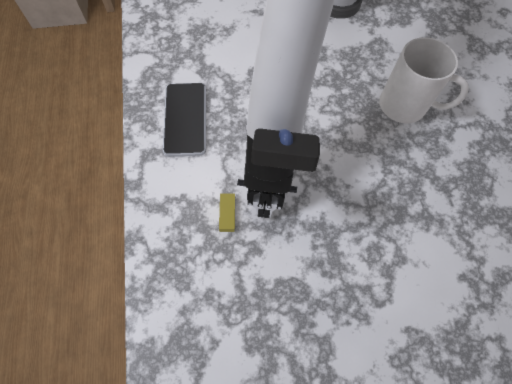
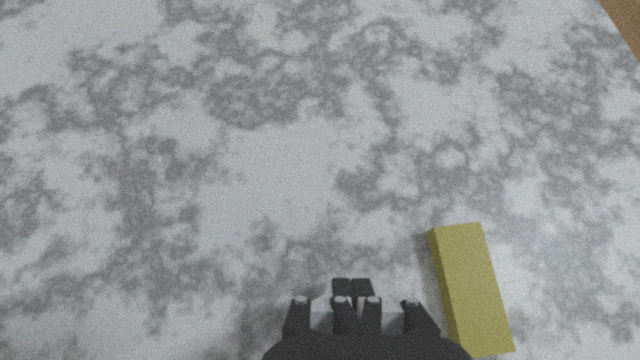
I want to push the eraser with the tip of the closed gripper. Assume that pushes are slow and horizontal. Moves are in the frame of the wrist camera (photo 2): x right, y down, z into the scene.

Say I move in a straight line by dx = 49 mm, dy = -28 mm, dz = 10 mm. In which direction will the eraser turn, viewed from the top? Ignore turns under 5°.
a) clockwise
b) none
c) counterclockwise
a
